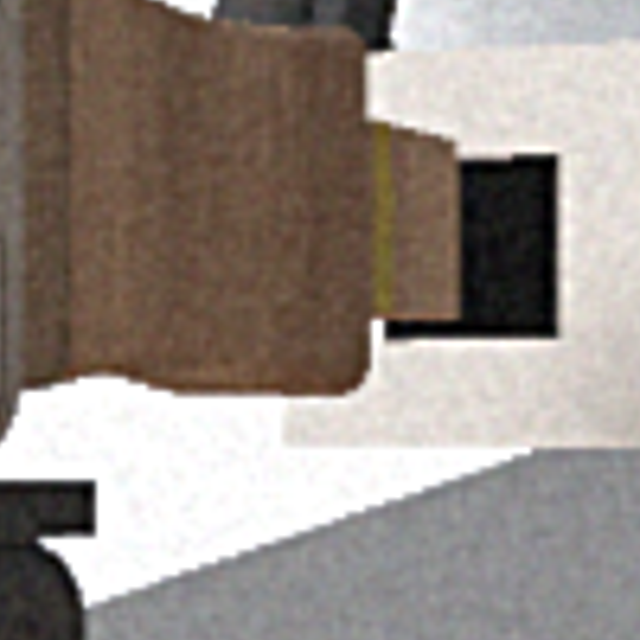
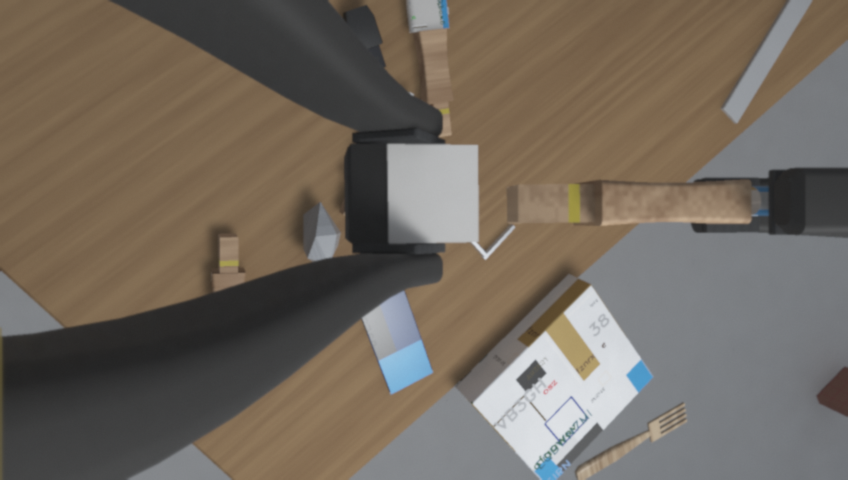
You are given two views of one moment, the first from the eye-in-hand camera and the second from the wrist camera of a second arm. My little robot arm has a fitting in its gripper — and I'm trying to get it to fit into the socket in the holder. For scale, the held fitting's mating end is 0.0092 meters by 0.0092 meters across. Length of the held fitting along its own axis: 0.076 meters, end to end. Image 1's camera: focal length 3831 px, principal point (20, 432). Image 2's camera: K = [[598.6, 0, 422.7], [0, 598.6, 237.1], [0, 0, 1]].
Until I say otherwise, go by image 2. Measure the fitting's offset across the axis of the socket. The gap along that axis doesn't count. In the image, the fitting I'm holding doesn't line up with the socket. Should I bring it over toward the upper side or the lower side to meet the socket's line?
upper

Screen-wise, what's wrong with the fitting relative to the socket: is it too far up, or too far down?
It's too far down on the screen.
